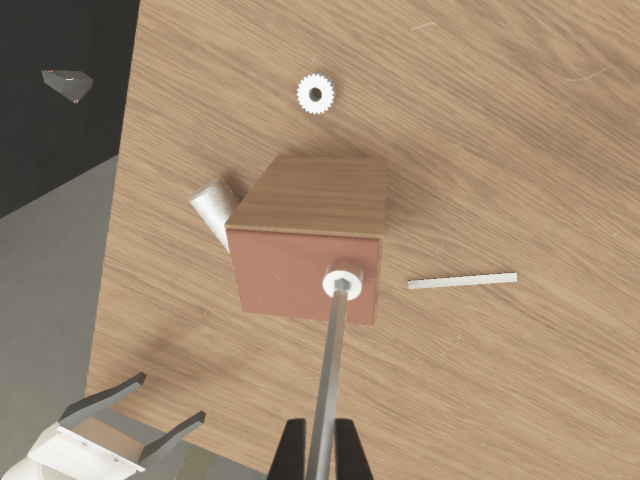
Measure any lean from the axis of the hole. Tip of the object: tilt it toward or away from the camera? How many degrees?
Away, 5°
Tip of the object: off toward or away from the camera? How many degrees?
Toward, 5°
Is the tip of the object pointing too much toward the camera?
Yes
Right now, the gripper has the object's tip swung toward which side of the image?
Left
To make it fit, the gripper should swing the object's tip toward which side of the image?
Right
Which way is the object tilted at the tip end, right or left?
Left
